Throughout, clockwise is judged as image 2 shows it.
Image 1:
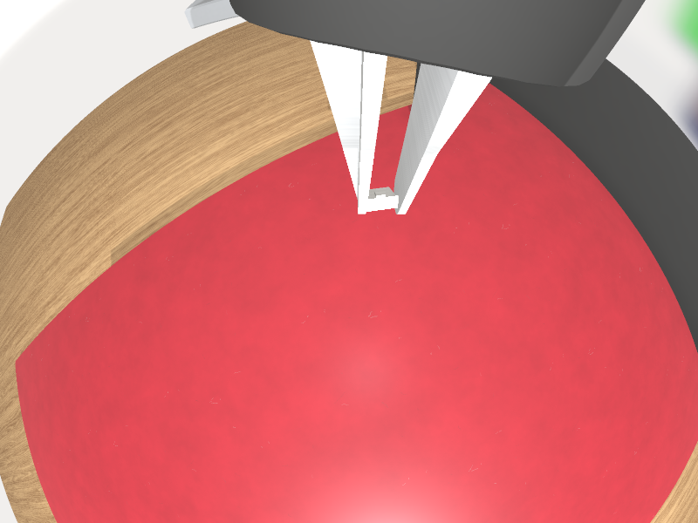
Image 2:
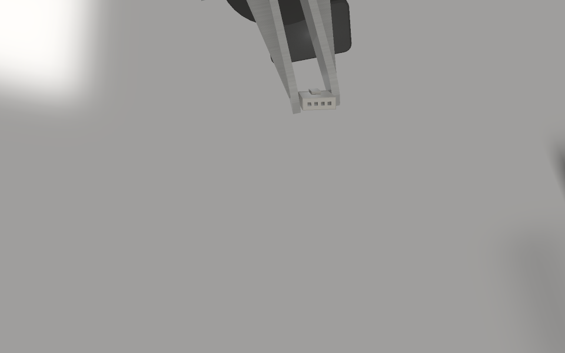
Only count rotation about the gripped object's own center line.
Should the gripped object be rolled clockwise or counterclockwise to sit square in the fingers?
Counterclockwise

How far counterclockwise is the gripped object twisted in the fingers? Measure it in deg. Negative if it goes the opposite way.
-9
